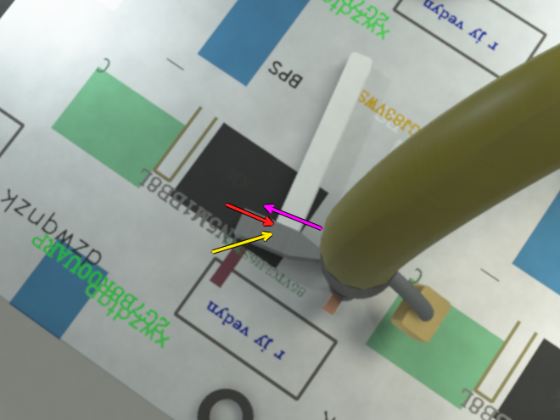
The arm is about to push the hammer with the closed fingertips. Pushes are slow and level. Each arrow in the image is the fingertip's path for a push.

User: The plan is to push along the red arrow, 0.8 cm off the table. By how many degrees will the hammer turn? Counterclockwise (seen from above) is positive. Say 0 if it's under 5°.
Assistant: 0
